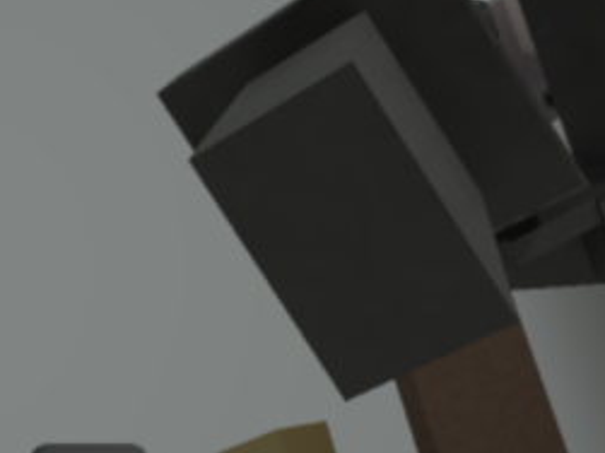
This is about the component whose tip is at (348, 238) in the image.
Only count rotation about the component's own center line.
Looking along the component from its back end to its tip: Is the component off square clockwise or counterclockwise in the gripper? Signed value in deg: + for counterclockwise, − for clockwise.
-11
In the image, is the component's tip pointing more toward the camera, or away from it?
Toward
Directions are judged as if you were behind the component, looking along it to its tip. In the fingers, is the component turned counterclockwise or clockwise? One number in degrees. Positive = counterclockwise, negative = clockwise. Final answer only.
-11
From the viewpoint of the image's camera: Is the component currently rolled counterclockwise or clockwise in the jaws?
Counterclockwise
